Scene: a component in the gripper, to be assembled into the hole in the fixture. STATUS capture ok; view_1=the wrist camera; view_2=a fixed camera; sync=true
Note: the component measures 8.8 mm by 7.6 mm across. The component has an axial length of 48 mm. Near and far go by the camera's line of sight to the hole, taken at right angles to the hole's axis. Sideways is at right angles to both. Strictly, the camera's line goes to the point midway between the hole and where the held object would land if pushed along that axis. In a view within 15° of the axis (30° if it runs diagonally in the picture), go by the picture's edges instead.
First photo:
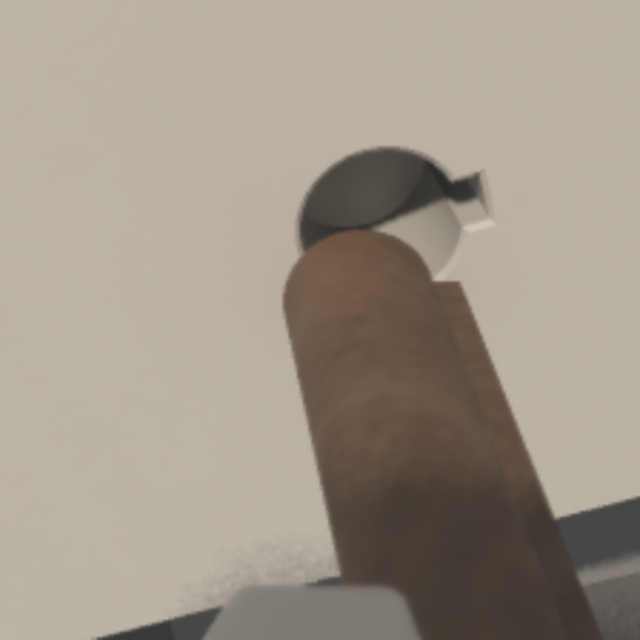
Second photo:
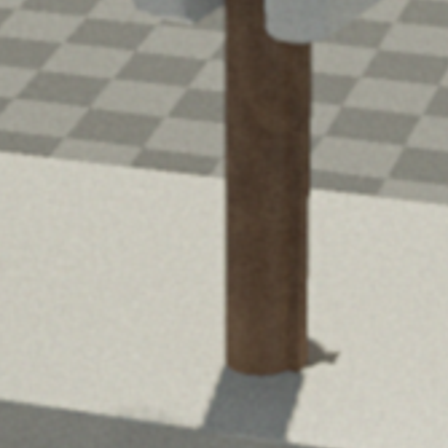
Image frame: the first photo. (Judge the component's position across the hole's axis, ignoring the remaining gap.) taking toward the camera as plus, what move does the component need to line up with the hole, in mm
+3.0 mm
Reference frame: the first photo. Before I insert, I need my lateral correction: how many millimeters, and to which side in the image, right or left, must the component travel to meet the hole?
2.5 mm, right
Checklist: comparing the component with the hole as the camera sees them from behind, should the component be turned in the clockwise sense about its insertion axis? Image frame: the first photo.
No
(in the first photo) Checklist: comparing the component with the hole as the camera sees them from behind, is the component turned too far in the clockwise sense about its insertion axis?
Yes
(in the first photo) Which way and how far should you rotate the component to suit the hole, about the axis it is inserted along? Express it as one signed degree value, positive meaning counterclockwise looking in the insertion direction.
+16°
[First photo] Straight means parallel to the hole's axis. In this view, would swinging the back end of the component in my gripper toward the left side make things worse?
Yes
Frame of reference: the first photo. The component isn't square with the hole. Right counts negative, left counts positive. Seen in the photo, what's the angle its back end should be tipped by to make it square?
-2°
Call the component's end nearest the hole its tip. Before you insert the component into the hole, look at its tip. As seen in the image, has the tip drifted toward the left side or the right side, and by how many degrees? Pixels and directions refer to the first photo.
The right side, 2 degrees
